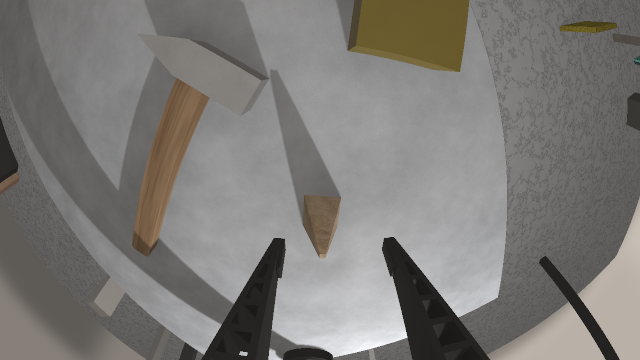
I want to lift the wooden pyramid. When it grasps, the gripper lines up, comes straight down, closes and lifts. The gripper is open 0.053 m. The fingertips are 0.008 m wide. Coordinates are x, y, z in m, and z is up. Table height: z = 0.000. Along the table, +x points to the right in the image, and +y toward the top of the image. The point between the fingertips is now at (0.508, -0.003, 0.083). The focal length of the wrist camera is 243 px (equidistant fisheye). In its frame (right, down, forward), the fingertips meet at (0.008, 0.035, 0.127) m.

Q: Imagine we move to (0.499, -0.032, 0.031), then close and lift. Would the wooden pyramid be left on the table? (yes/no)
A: no

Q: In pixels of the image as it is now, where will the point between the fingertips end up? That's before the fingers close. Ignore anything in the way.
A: (317, 229)

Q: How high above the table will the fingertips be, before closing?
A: 0.031 m

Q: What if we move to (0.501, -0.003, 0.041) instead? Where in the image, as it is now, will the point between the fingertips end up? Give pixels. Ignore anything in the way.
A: (320, 203)

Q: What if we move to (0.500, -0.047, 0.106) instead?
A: (320, 322)

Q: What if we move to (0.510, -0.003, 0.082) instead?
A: (337, 242)

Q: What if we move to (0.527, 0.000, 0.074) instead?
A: (365, 227)

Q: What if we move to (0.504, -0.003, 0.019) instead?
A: (323, 188)

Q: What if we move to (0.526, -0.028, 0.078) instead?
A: (361, 268)

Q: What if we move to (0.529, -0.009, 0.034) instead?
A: (359, 204)

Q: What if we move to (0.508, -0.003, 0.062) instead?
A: (332, 221)
